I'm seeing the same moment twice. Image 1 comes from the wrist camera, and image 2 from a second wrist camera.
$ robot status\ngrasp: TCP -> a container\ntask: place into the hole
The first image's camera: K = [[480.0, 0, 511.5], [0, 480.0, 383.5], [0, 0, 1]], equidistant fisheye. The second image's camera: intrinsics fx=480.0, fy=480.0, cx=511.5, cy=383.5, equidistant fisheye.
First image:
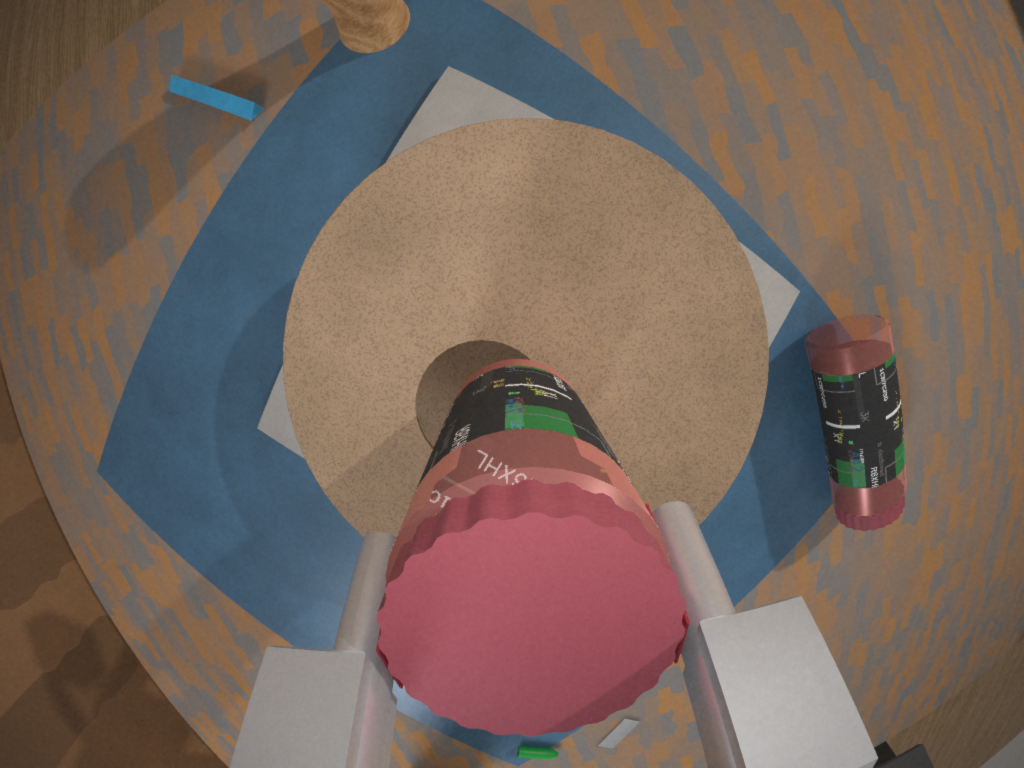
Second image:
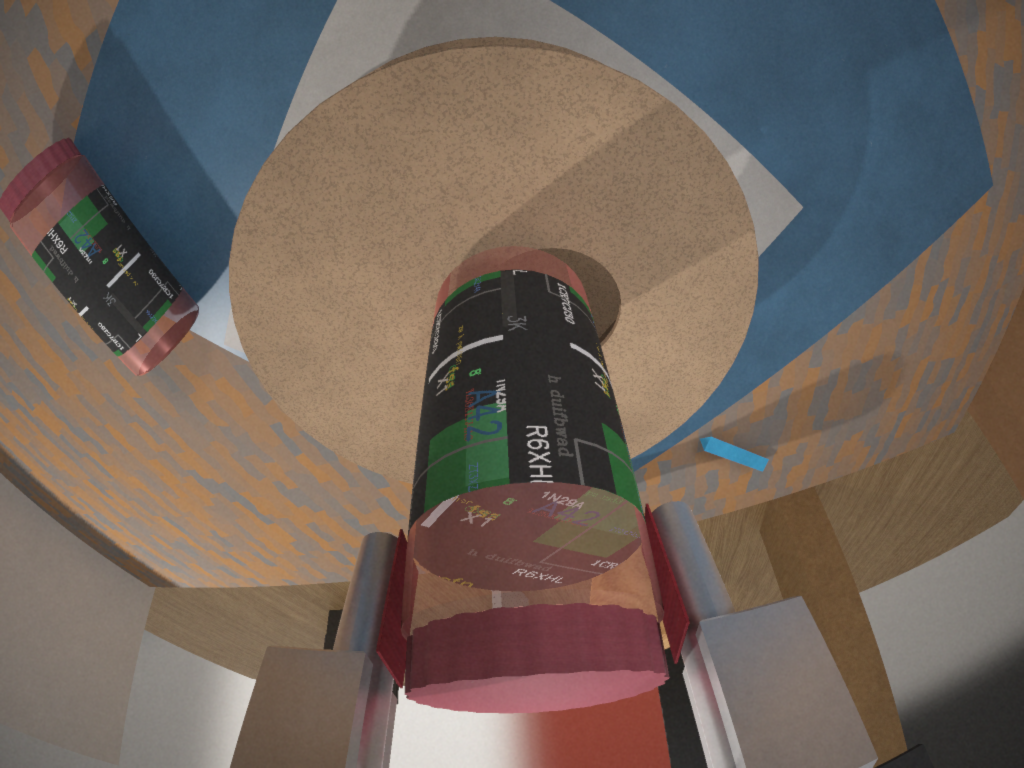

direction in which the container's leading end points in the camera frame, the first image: [-0.01, -0.21, 0.98]
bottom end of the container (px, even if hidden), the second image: (511, 310)
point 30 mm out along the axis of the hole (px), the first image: (477, 429)
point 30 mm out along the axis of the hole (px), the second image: (558, 365)
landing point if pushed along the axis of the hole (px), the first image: (516, 421)
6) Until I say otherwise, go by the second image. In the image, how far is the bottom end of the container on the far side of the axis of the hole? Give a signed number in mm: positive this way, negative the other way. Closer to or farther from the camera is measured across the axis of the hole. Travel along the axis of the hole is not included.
-7.8
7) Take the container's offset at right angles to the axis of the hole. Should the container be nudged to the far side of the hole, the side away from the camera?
Yes
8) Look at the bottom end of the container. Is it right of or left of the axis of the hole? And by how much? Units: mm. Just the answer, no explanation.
13.4 mm left
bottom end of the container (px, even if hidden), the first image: (516, 424)
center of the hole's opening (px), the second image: (548, 314)
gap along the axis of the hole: 4.9 mm
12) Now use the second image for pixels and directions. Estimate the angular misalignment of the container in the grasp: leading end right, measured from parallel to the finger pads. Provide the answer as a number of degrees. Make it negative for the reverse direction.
1
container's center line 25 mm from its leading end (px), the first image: (518, 444)
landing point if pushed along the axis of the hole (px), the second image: (510, 303)
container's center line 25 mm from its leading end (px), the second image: (514, 354)
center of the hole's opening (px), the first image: (482, 408)
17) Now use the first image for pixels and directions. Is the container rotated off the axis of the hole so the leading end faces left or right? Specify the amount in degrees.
1° left
